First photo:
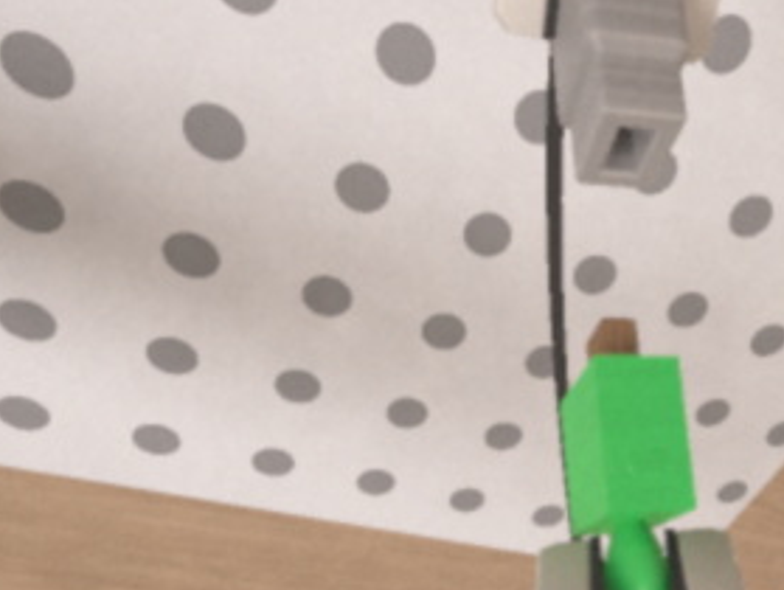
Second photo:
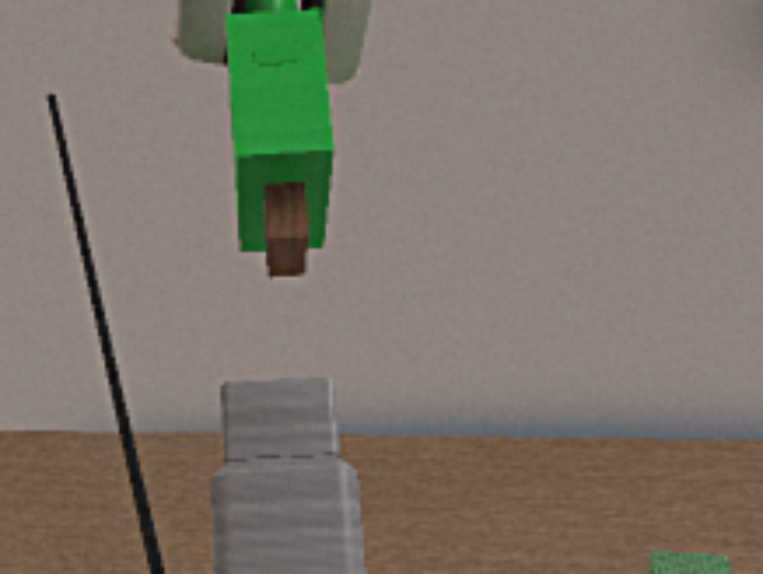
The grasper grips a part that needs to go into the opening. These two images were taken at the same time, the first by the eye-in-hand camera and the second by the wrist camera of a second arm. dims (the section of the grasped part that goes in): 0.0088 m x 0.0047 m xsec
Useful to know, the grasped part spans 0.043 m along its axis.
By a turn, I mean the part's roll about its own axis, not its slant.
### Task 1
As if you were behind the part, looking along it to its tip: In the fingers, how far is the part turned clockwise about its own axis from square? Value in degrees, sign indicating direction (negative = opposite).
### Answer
17.4

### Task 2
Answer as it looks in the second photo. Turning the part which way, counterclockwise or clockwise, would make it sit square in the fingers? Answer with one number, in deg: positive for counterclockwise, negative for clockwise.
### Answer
-17.4

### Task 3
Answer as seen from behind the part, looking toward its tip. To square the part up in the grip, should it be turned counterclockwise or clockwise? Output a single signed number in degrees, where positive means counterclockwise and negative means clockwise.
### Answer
17.4

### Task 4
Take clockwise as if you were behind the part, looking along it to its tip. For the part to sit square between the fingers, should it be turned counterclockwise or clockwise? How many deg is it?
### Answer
Counterclockwise, 17.4°
